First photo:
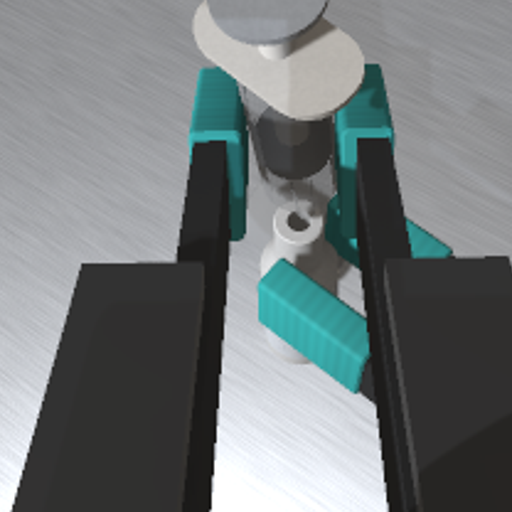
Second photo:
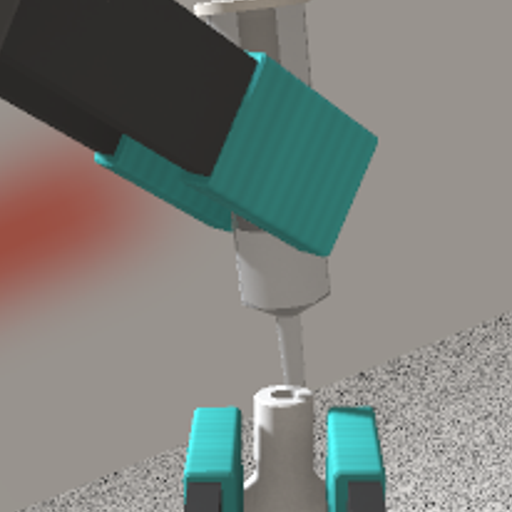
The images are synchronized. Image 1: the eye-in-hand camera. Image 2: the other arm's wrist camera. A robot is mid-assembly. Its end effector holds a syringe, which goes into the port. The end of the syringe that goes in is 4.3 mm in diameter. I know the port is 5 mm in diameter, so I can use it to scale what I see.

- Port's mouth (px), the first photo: [299, 220]
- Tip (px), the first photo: [306, 212]
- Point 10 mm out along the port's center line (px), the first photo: [298, 196]
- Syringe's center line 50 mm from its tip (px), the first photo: [284, 88]
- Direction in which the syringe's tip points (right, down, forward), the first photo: [0.11, 0.49, 0.87]
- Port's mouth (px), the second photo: [284, 394]
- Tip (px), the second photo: [295, 387]
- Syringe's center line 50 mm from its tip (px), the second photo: [264, 89]
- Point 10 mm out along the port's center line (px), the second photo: [284, 340]
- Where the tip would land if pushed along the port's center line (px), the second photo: [295, 395]
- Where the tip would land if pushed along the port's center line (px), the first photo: [306, 215]
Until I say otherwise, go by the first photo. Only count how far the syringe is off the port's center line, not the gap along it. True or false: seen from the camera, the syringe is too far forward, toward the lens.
False
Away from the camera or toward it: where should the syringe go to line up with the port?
Toward it
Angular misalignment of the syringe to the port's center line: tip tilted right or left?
Right
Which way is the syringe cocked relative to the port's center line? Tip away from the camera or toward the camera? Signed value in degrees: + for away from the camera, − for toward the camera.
+4
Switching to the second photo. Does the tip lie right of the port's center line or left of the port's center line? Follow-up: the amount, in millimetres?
Right, 2.0 mm
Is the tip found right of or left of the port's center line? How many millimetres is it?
Right, 2.0 mm
